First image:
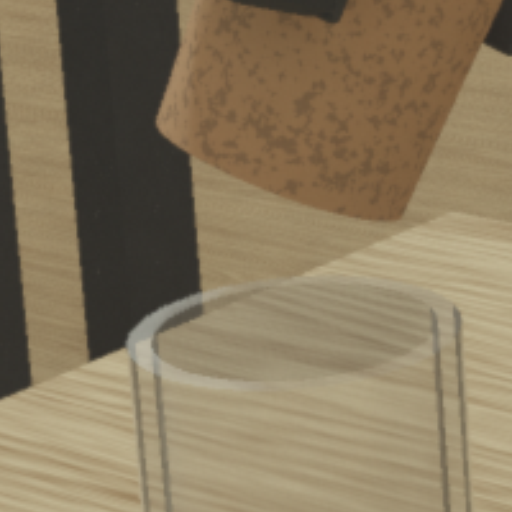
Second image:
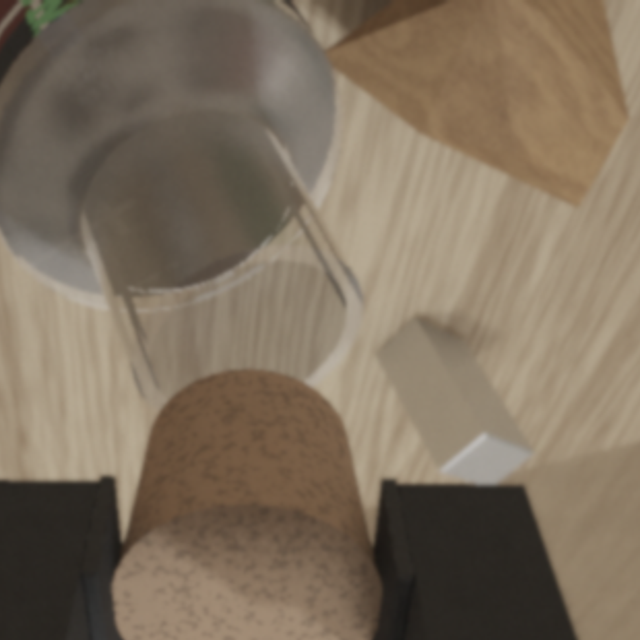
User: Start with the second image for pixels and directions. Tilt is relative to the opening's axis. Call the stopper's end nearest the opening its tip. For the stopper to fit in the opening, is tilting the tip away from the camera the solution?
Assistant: No
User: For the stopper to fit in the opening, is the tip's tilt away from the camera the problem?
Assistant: Yes
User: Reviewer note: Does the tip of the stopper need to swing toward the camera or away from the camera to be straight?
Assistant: The tip needs to swing 22° toward the camera.
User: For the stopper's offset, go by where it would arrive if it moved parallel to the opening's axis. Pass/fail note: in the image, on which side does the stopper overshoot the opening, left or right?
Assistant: Left
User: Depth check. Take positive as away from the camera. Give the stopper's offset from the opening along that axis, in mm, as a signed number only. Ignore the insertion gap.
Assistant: +2.8
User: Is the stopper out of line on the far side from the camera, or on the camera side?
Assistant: On the far side from the camera, 2.8 mm.
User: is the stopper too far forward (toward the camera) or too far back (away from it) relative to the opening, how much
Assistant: too far back, 2.8 mm
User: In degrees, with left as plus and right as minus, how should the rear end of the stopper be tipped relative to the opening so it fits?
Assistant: -13°
